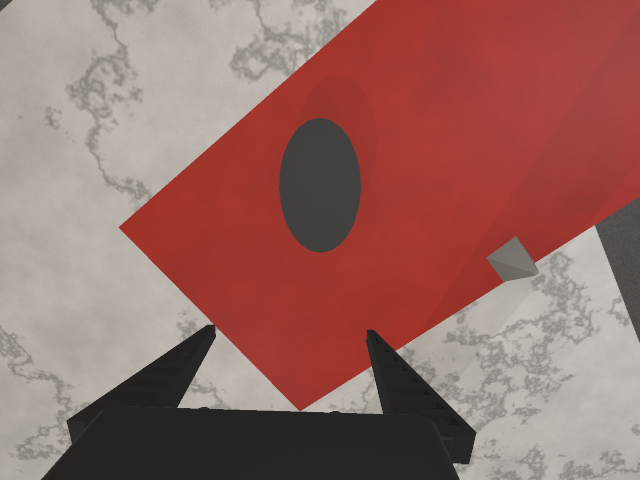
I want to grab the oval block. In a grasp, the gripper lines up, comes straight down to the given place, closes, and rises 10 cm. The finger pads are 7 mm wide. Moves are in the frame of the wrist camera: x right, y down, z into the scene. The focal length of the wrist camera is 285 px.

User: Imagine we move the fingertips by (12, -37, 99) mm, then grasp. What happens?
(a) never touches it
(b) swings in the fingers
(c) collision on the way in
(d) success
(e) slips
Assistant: e

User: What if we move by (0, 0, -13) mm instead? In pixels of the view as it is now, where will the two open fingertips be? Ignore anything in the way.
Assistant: (204, 340) and (371, 345)

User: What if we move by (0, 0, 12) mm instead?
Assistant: (224, 323) and (362, 327)
